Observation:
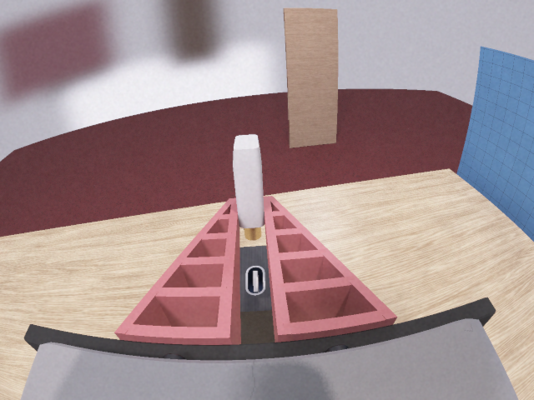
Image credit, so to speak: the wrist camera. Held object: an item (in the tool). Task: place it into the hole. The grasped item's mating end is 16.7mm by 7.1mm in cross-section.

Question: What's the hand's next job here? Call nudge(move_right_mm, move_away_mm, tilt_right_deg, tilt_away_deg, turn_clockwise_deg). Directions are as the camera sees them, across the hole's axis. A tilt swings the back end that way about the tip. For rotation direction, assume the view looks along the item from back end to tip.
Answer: nudge(-2.0, -3.9, -2, -5, 1)
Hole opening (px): [255, 279]
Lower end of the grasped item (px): [252, 229]
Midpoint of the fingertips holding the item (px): [251, 201]
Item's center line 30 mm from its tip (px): [247, 164]
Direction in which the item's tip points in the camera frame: [0.04, 0.87, 0.49]
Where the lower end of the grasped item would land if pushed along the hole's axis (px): [258, 273]
